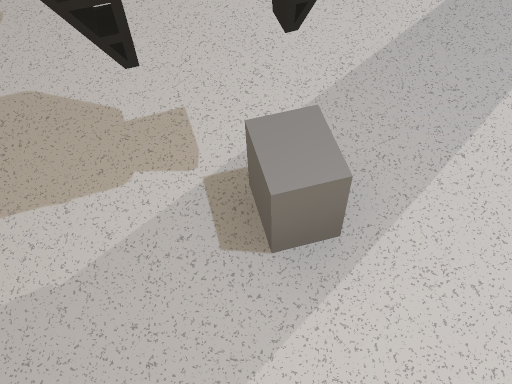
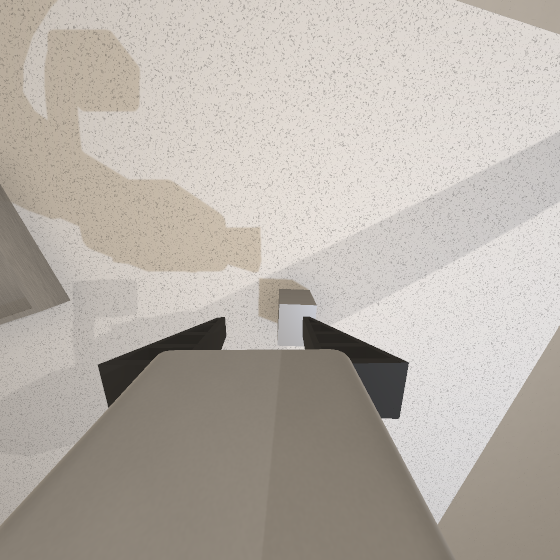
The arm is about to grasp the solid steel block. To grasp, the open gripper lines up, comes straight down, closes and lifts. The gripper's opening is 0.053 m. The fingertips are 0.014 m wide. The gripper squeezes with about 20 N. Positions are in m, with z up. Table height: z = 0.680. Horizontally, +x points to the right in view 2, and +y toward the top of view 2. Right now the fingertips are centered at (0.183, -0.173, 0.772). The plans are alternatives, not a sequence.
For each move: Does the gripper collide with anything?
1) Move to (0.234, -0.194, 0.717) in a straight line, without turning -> Yes
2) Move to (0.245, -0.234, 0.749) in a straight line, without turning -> No
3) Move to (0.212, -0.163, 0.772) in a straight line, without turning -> No
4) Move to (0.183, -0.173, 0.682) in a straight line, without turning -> Yes
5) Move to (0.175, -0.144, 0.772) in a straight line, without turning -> No
